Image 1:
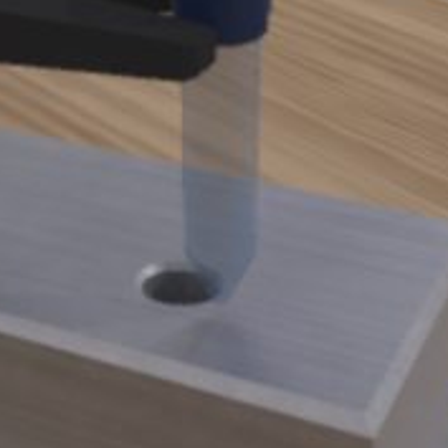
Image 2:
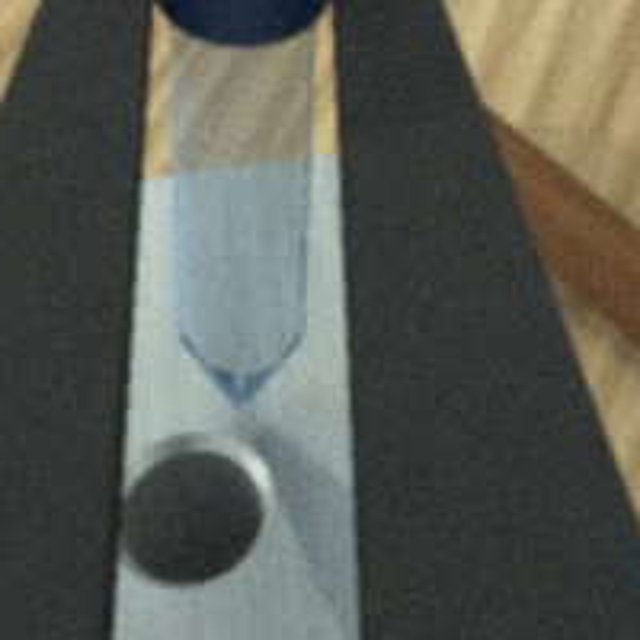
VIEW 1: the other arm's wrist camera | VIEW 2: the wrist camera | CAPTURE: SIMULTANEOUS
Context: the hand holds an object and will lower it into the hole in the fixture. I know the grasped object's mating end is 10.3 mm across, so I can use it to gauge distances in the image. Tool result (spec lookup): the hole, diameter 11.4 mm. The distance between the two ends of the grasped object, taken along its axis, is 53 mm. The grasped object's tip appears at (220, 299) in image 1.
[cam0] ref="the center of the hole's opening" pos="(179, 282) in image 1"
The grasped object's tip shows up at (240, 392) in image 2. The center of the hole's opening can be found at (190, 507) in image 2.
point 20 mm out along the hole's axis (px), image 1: (183, 162)
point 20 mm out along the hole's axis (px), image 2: (154, 345)
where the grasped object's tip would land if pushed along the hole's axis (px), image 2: (243, 407)
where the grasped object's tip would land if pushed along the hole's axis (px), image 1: (219, 310)
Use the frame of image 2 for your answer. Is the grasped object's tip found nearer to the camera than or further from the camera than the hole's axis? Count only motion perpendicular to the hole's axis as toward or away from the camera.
further
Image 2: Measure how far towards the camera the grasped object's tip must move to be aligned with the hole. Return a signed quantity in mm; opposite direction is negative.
7.8
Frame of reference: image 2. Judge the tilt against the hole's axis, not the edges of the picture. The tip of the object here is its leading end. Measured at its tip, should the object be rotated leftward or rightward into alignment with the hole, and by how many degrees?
Rightward, 7°
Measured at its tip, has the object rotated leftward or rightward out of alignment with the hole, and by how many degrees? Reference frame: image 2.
Leftward, 7°
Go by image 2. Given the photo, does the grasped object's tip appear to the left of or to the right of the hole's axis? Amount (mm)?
right, 5.7 mm
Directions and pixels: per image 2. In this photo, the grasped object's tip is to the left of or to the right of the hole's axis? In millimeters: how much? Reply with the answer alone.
right, 5.7 mm
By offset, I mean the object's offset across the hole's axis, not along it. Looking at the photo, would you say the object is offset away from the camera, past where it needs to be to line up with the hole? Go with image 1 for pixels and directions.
No
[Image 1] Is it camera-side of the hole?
Yes.
